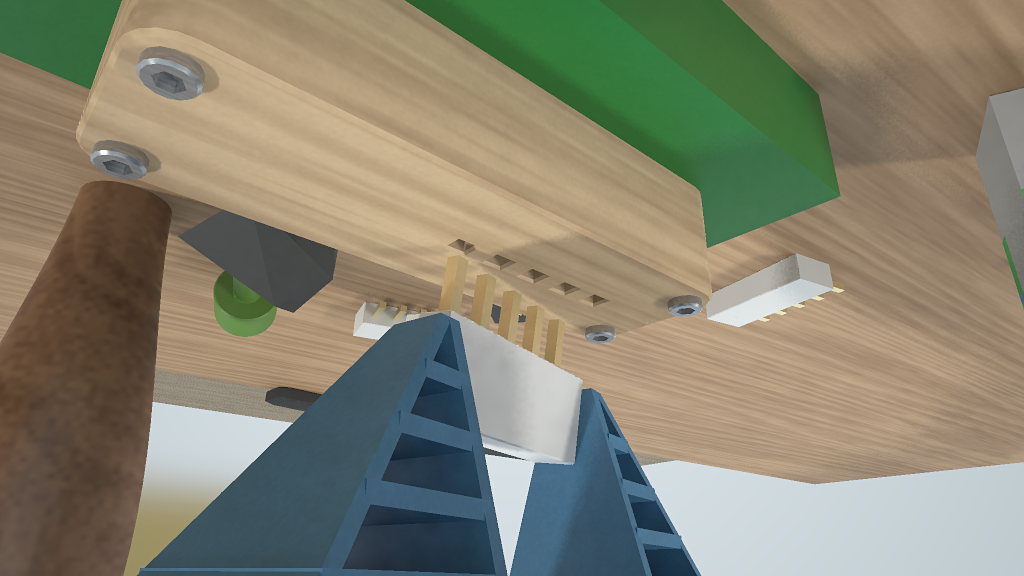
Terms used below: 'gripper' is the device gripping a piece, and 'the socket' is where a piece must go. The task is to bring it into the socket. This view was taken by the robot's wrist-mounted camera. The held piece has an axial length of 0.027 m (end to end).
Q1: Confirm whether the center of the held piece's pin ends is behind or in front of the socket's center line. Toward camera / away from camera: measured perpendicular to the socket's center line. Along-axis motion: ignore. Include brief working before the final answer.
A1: Leading end at [512, 293], socket at [533, 276]
Gap along the axis ≈ 1.9 mm
Pushed straight in, it lands at [512, 283]
Its miss has a component of 7.8 px away from the viewer
Scale that way ≈ 2.33 px/mm
Offset = 7.8 / 2.33 = 3.3 mm
Final answer: Behind
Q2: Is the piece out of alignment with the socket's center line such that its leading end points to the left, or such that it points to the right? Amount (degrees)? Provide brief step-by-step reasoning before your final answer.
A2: Leading end at [512, 293]
20 mm back along its center line: [497, 402]
If it were straight, that would be at [510, 401]
The difference has a component of 13.4 px to the left
At about 5.89 px/mm, that's 13.4 / 5.89 = 2.3 mm
Its back end leans asin(2.3 / 20) = 7° that way, so its leading end points to the right
Final answer: 7° right
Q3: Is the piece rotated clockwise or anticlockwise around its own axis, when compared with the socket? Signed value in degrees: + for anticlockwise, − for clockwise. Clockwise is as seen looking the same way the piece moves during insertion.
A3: -15
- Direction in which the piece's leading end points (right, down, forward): [0.13, -0.93, 0.34]
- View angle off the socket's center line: 65°
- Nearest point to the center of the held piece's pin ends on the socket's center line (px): [532, 286]
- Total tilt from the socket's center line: 8°
